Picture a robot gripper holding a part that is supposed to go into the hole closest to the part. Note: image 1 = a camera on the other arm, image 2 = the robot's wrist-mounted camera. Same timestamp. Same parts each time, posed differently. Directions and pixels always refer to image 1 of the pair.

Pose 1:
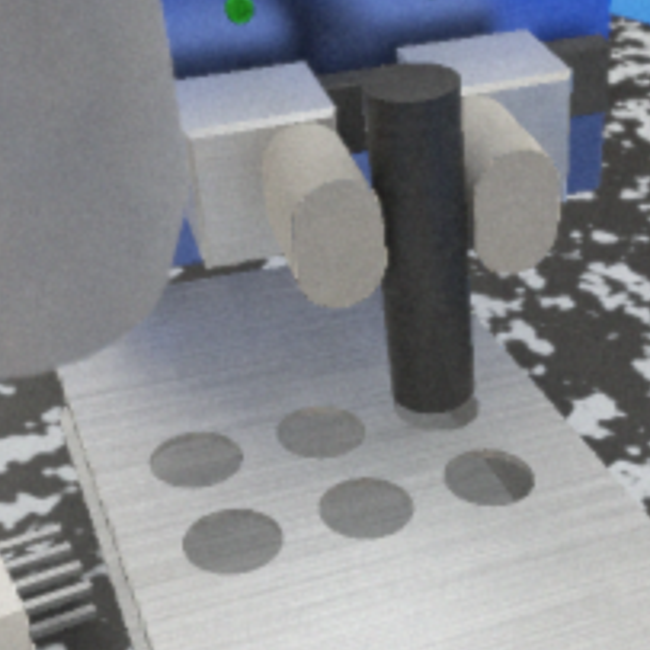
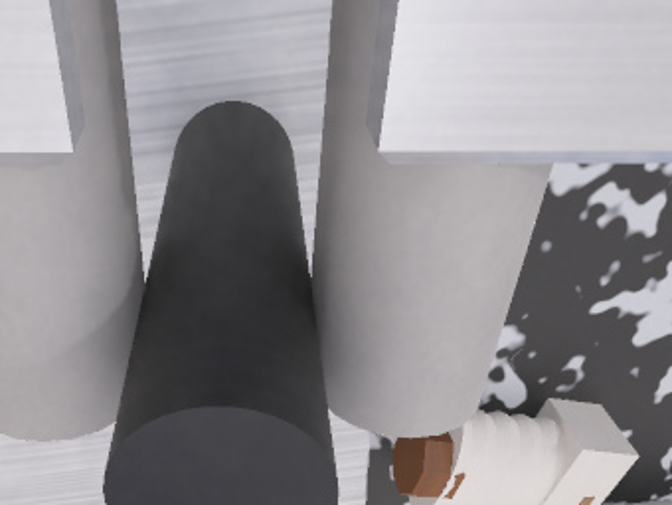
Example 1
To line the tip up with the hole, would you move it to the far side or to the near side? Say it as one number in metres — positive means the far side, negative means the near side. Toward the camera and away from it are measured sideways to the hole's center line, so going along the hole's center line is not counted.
-0.0020

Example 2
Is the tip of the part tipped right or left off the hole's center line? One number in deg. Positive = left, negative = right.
-5

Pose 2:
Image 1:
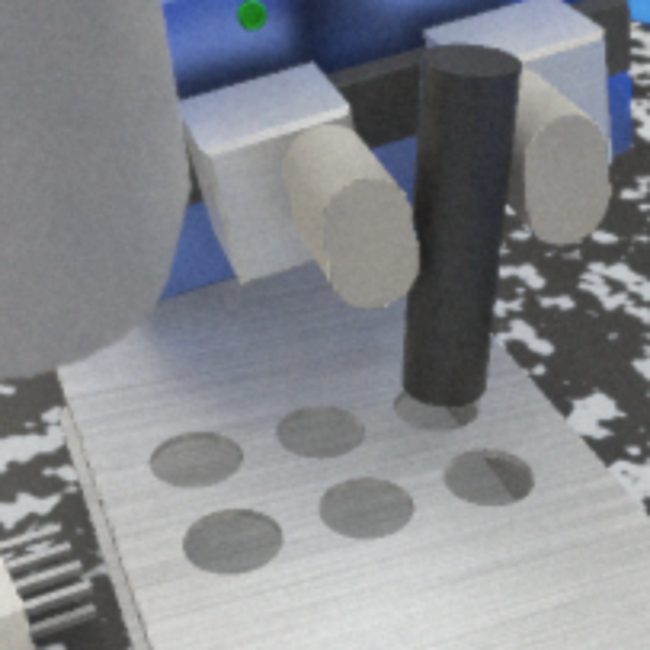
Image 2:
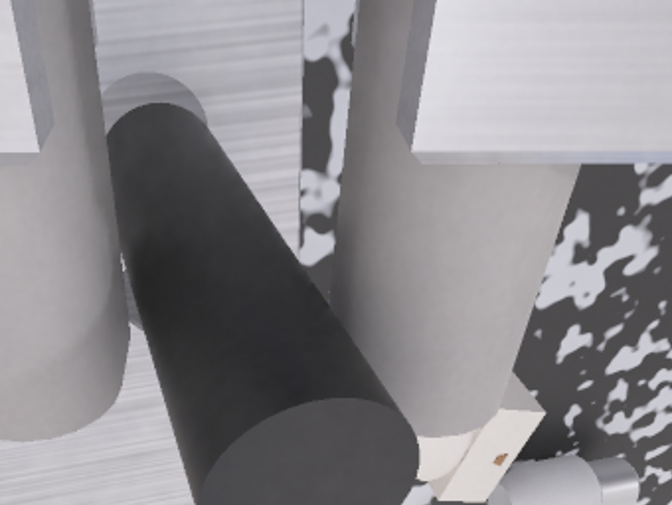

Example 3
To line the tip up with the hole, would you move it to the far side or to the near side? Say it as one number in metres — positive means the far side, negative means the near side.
0.0012

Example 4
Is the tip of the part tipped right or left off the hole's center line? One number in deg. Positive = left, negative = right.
2

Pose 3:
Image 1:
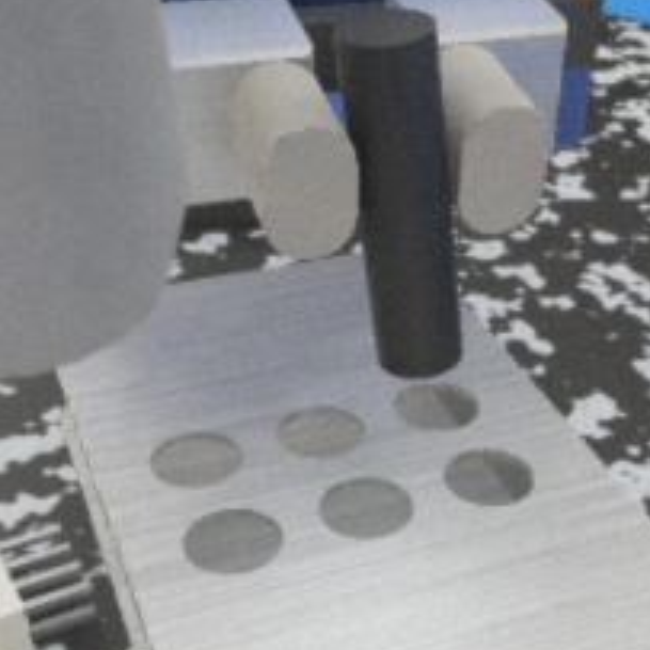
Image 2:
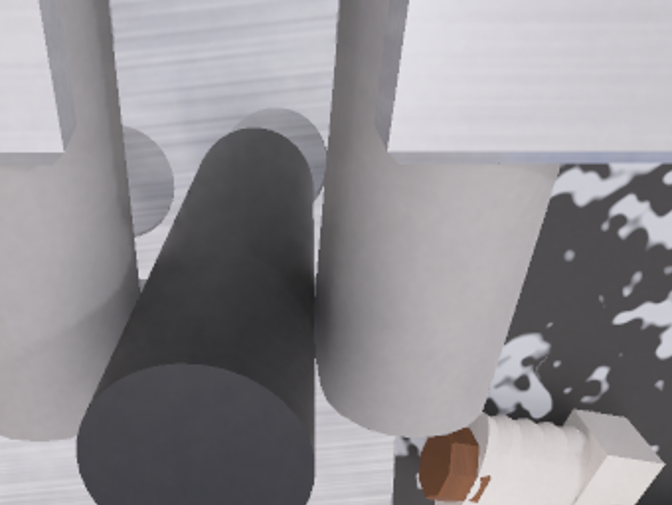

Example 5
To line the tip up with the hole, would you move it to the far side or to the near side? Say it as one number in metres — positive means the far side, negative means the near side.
0.0008

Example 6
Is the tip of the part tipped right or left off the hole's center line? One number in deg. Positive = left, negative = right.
-7
